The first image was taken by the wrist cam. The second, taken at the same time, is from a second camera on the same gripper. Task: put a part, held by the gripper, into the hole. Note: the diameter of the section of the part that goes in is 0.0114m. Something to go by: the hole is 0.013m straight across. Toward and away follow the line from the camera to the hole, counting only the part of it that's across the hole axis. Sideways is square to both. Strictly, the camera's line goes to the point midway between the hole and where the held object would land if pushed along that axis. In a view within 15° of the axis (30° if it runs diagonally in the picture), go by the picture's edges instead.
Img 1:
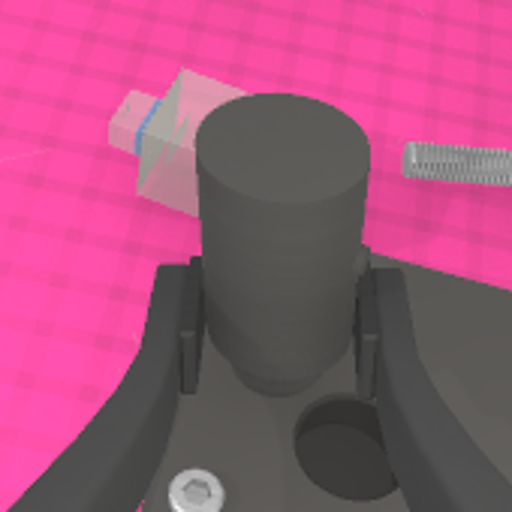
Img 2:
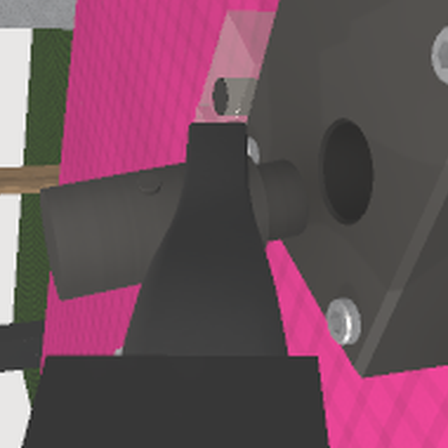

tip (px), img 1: (278, 359)
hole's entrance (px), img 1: (353, 445)
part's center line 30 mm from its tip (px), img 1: (281, 186)
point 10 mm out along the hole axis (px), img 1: (373, 401)
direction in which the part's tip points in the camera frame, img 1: [0.01, 0.63, 0.78]
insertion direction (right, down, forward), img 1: [-0.14, 0.60, 0.79]
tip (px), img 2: (292, 197)
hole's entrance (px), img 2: (343, 171)
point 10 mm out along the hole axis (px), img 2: (276, 175)
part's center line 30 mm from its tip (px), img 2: (92, 237)
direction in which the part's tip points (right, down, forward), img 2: [0.95, -0.18, 0.25]
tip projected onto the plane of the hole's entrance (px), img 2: (298, 196)
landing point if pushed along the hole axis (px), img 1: (276, 363)

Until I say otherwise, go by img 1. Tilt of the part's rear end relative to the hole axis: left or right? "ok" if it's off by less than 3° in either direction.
left

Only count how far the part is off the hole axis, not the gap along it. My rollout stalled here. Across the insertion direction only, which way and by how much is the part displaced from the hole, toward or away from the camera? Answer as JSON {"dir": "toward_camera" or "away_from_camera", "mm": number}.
{"dir": "away_from_camera", "mm": 7}

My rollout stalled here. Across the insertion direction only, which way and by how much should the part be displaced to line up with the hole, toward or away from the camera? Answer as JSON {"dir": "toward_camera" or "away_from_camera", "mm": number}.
{"dir": "toward_camera", "mm": 7}

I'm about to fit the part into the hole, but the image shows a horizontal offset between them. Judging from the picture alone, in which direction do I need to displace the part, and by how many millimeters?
Right, 12 mm.

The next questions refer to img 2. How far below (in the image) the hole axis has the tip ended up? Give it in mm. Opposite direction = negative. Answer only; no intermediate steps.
3

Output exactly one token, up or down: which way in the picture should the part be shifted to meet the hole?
up
